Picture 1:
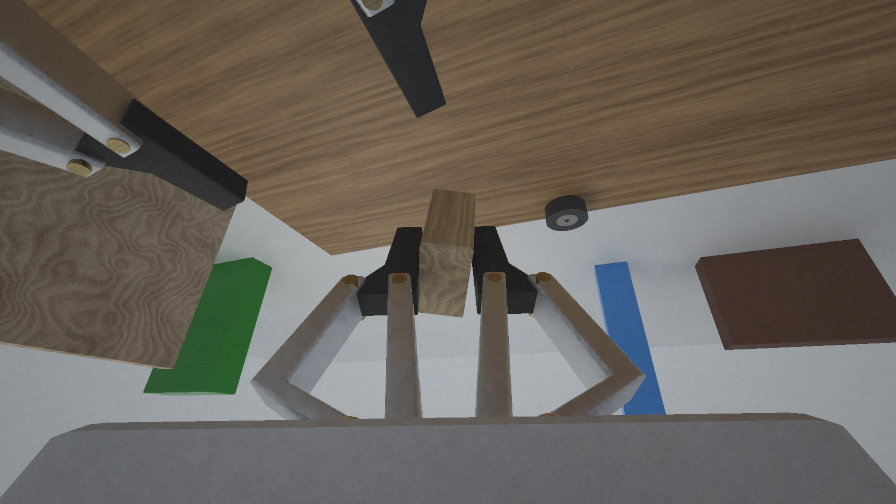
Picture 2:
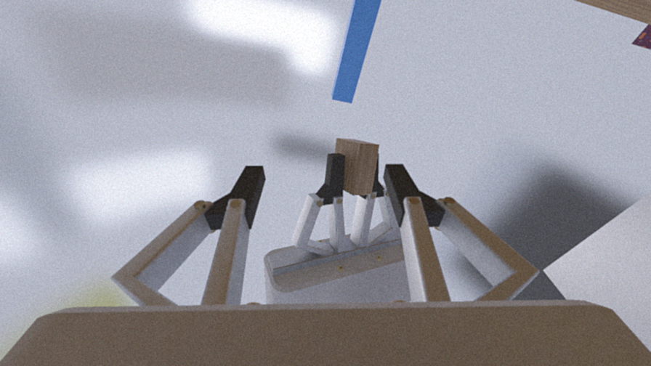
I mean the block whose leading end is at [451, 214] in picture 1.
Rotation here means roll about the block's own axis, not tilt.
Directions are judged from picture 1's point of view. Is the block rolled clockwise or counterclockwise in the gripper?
clockwise
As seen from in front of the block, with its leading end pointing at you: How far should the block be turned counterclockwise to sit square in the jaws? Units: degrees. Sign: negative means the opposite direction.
5
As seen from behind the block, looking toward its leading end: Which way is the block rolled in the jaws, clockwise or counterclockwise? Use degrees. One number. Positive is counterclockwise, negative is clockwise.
5
